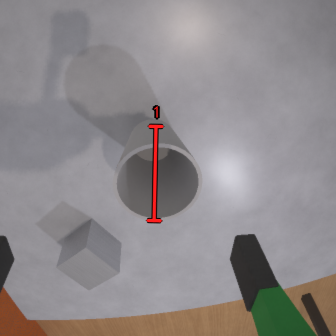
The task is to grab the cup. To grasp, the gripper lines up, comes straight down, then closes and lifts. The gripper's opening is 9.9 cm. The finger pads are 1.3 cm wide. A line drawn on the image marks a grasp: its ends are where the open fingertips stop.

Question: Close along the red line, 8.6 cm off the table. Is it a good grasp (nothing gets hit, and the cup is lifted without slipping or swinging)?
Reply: Yes.
